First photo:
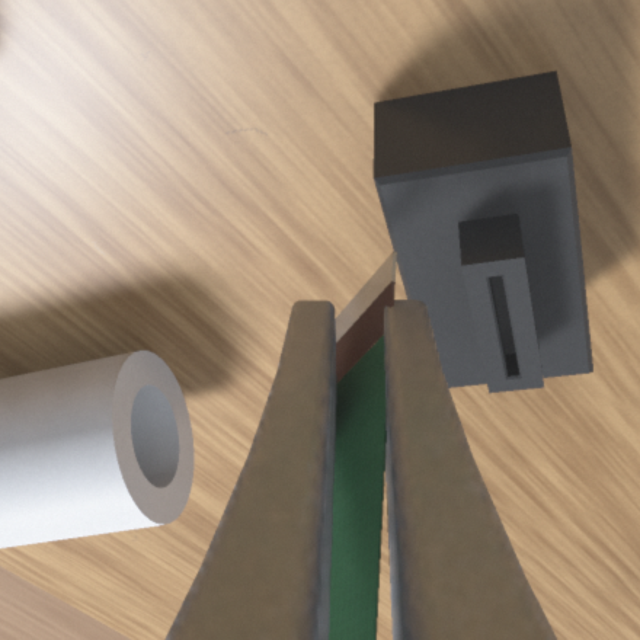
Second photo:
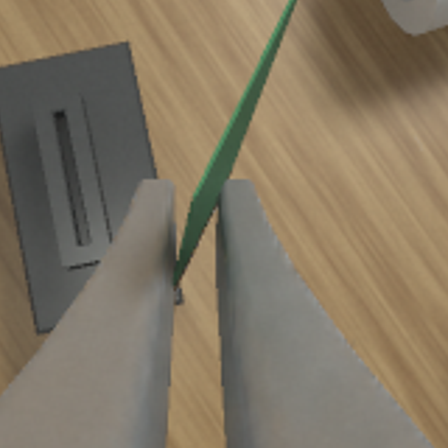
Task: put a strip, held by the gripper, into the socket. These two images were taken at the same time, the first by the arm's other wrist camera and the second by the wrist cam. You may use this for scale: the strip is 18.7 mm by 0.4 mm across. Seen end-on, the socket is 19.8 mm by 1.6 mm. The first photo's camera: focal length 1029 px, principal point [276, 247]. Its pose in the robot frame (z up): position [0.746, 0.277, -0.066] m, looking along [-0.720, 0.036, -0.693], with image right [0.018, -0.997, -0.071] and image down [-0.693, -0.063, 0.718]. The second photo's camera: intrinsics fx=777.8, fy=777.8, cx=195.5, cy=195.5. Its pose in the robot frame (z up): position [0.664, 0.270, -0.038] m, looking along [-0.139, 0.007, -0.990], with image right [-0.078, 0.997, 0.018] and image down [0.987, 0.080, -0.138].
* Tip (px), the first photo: [358, 293]
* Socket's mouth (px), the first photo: [505, 330]
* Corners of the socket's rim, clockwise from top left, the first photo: [488, 278], [502, 276], [520, 377], [508, 378]
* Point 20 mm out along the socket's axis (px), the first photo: [520, 469]
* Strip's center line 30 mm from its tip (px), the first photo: [340, 541]
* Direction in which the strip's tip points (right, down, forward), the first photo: [0.11, -0.79, 0.60]
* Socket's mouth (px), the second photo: [70, 176]
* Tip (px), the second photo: [196, 246]
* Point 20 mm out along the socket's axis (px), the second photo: [47, 149]
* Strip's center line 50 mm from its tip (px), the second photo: [238, 122]
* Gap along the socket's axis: 3.3 mm
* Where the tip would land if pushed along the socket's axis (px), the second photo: [195, 247]
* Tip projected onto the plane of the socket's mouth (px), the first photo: [359, 272]

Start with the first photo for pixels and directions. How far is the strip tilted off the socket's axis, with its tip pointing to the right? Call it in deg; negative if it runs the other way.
+3

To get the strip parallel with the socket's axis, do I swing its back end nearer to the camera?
Yes

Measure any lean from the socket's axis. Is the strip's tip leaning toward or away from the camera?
It's leaning toward the camera.

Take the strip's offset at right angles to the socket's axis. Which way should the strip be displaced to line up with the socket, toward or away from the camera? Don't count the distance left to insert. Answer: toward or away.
away

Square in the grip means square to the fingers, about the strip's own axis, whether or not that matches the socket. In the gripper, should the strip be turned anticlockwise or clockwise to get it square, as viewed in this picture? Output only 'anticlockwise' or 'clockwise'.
anticlockwise

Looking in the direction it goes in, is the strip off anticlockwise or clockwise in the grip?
clockwise

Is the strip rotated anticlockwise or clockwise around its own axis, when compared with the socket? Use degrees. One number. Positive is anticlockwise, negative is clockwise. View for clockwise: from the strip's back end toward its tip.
-38

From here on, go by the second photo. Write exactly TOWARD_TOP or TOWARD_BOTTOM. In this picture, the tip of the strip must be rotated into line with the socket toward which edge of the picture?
TOWARD_TOP

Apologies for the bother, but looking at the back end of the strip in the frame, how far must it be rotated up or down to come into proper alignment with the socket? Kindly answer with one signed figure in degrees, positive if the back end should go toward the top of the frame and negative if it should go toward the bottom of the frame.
-7°
